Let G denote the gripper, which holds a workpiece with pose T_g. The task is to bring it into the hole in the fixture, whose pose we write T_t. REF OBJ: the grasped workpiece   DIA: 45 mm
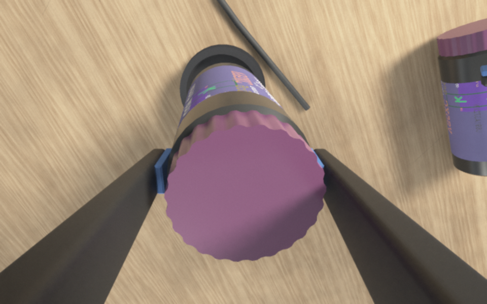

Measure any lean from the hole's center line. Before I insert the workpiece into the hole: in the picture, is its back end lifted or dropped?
Dropped
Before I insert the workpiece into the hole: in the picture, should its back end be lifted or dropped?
Lifted
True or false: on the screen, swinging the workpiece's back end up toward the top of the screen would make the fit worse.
False
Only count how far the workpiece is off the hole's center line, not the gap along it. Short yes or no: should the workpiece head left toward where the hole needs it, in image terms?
Yes
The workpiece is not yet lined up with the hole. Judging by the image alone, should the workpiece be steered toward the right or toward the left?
Toward the left
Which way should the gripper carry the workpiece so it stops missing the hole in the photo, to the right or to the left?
It should carry it to the left.
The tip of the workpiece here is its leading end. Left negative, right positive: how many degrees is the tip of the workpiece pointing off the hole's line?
-6°
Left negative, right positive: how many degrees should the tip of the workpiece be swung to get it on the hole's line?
6°
